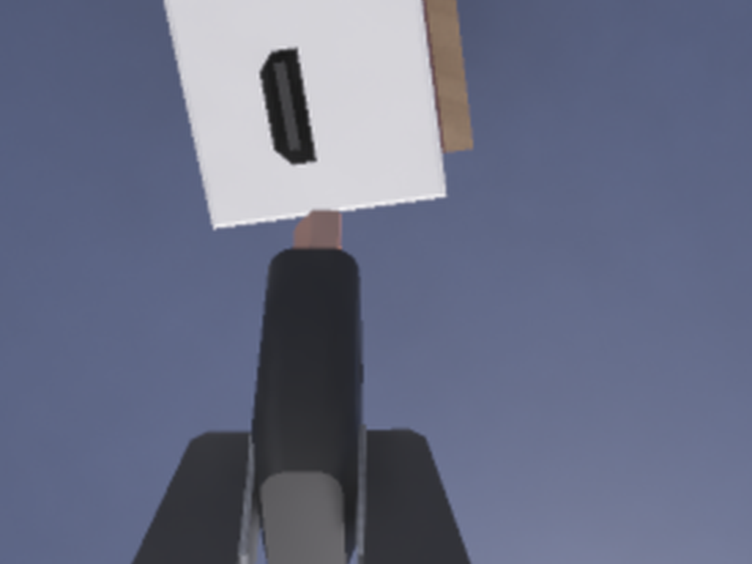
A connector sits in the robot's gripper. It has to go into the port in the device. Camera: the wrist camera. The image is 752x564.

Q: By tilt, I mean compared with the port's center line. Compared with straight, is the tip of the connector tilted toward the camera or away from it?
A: The tip is tilted 11° toward the camera.
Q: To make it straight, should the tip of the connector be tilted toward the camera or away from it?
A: The tip should be tilted 11° away from the camera.
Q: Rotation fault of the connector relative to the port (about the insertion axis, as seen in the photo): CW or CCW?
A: CW
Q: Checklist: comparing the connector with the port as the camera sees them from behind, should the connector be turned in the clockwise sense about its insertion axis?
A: No
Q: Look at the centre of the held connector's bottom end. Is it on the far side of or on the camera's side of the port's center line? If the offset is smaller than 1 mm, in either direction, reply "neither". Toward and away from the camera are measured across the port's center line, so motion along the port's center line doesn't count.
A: Far side
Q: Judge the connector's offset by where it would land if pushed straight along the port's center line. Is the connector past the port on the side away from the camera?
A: Yes
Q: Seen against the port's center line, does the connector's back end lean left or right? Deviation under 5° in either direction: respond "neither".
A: neither
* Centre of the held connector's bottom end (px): (319, 267)
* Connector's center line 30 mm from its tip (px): (308, 462)
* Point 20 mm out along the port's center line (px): (278, 161)
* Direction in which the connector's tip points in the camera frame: [-0.01, -0.67, 0.75]
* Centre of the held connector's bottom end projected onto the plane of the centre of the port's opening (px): (330, 129)
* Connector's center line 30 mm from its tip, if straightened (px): (308, 408)
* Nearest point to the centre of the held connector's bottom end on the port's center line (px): (264, 242)
